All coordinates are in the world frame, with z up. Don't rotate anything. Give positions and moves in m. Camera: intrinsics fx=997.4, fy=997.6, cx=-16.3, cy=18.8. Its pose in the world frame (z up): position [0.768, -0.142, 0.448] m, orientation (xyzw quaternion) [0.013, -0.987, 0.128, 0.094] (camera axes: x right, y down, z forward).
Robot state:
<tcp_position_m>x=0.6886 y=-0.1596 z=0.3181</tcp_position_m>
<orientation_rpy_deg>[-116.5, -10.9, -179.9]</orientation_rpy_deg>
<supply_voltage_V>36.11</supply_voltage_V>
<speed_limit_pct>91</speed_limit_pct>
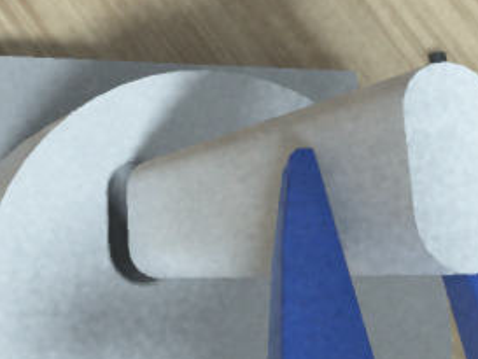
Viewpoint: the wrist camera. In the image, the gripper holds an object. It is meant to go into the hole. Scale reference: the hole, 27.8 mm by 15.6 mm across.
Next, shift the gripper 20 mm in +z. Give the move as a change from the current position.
x=0.0000 y=0.0000 z=0.0200
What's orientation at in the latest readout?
[-116.5, -10.9, -179.9]
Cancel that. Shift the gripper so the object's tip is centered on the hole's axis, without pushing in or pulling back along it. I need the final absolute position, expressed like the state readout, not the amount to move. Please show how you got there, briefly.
Now at x=0.6886 y=-0.1596 z=0.3181
Move by x=0.0000 y=-0.0001 z=0.0000
x: 0.6886 + 0.0000 = 0.6886
y: -0.1596 - 0.0001 = -0.1597
z: 0.3181 + 0.0000 = 0.3181
Answer: x=0.6886 y=-0.1597 z=0.3181
